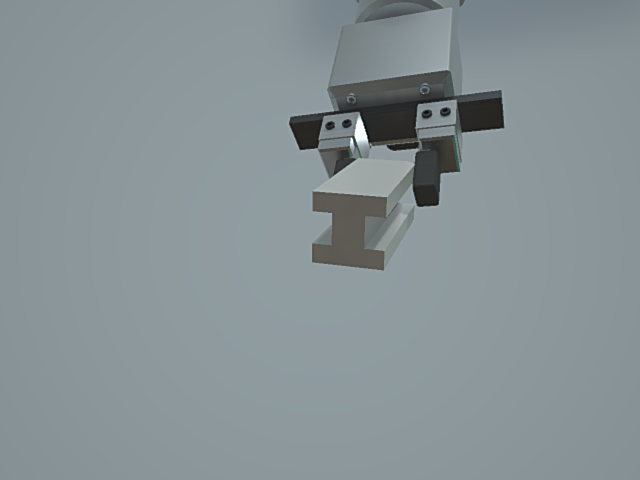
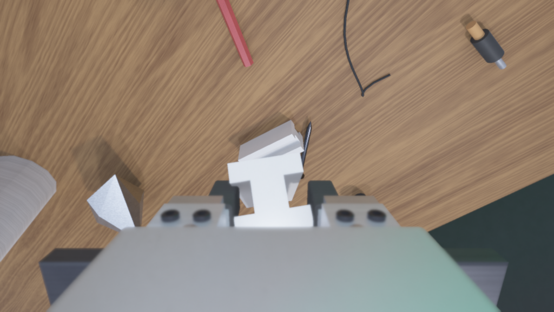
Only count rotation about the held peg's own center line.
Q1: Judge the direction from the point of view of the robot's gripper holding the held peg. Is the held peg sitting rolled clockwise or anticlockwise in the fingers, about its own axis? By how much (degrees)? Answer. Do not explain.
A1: Anticlockwise, 9°
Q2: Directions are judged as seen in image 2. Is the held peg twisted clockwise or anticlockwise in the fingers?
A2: Anticlockwise
